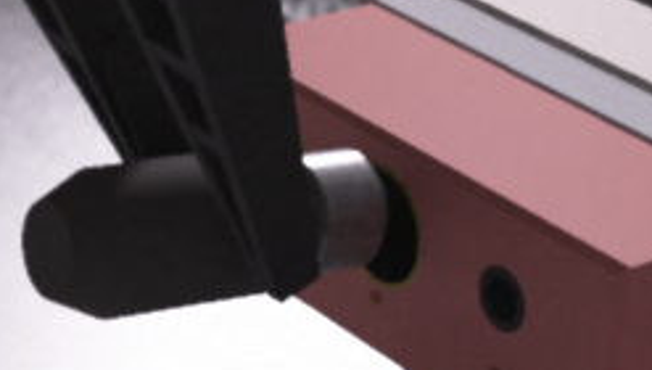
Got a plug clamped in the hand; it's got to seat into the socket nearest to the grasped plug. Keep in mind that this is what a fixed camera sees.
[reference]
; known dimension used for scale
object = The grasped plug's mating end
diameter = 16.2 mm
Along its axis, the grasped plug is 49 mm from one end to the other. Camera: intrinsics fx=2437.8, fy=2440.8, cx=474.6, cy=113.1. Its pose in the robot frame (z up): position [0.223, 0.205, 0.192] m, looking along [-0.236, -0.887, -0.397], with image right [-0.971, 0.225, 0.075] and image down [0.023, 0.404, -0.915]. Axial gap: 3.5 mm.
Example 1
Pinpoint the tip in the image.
x=362, y=206
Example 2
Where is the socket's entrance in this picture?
x=381, y=226
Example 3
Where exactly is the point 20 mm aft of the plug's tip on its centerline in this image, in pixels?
x=240, y=223
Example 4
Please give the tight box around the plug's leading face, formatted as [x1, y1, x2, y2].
[338, 164, 388, 247]
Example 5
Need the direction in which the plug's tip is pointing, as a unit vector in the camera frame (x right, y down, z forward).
[0.77, -0.09, 0.63]
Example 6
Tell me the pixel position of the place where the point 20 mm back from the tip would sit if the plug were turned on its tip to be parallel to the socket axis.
x=243, y=241
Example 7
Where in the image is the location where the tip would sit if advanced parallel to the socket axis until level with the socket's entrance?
x=382, y=200
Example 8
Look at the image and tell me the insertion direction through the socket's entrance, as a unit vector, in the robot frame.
[-0.88, -0.47, 0.00]
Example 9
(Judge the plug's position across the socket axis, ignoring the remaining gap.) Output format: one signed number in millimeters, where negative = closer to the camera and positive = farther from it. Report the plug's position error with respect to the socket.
-2
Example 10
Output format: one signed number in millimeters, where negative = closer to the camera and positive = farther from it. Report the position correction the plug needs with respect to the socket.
2
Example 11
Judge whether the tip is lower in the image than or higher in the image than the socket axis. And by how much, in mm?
Higher, 3 mm
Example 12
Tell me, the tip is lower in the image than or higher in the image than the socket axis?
Higher
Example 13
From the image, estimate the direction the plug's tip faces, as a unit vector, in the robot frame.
[-0.90, -0.42, -0.11]
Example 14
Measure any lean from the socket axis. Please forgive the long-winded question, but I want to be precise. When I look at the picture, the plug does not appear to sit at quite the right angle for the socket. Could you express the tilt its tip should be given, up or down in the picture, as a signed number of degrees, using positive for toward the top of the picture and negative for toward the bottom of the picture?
+7°
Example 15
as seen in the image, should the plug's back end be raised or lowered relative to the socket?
it should be lowered.
